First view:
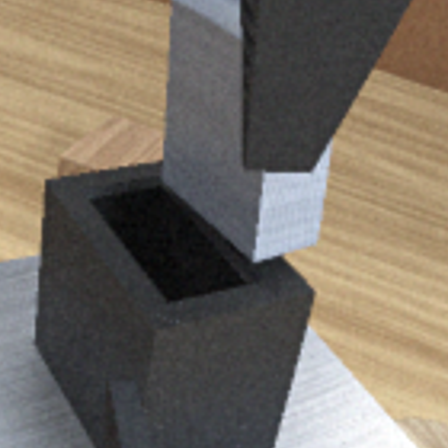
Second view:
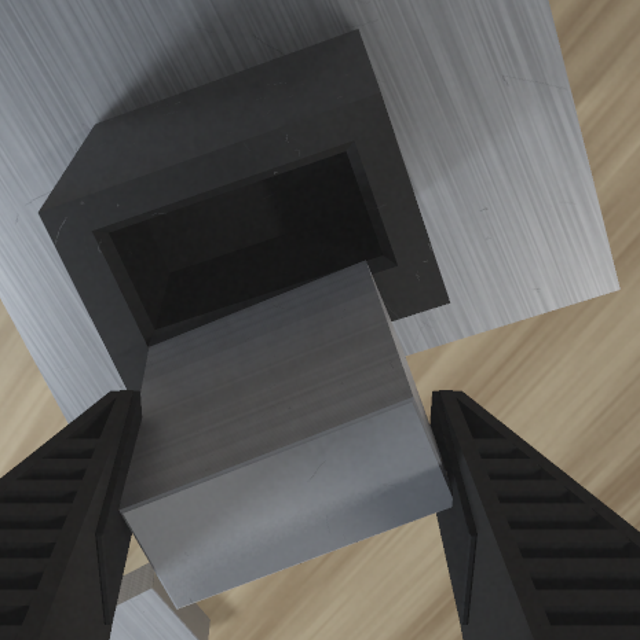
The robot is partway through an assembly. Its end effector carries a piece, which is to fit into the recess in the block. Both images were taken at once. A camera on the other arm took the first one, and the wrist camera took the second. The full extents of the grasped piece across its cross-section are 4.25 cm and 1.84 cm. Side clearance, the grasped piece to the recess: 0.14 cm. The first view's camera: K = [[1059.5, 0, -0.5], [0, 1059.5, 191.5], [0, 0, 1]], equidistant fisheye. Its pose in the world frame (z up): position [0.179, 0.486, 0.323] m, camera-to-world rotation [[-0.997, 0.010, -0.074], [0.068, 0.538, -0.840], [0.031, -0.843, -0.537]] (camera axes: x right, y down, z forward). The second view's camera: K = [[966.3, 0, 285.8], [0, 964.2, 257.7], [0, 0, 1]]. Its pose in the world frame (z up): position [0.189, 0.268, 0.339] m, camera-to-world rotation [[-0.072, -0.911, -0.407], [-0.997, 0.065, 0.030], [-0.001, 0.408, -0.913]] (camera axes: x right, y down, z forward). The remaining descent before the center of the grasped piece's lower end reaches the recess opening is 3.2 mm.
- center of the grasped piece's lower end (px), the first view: (236, 211)
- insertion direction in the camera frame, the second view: [0.00, -0.41, 0.91]
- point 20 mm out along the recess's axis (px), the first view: (175, 162)
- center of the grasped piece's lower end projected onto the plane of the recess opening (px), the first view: (234, 222)
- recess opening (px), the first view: (166, 233)
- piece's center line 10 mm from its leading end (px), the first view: (239, 176)
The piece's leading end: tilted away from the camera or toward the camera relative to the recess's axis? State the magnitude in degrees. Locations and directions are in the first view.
2° toward
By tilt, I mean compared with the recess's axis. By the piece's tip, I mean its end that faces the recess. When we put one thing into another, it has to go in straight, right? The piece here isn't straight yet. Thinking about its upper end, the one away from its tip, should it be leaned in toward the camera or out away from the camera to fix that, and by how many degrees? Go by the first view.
In toward the camera, 2 degrees.
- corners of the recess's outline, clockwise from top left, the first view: (88, 191), (162, 179), (250, 278), (170, 296)
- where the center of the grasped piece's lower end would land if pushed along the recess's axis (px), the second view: (276, 336)
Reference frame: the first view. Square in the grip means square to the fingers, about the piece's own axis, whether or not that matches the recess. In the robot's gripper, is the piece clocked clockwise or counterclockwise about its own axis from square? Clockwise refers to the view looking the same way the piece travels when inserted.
counterclockwise
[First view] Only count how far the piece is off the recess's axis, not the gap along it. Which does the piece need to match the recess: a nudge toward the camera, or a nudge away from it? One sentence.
It needs a nudge toward the camera.
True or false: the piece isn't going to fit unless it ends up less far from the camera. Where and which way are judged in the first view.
True
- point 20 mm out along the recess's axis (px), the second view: (241, 298)
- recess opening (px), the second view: (246, 248)
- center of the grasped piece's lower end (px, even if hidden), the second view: (275, 345)
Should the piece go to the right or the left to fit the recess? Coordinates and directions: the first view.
It should go to the left.
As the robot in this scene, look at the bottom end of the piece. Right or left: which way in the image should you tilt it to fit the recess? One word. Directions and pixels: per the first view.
left
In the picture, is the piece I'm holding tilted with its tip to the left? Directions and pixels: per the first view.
No
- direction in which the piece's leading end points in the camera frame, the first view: [0.02, 0.87, 0.49]
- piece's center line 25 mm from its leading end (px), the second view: (282, 414)
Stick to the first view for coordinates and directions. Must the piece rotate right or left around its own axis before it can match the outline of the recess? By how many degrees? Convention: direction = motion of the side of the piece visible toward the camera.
3° left
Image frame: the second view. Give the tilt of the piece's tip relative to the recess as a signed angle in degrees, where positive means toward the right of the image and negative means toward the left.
-3°
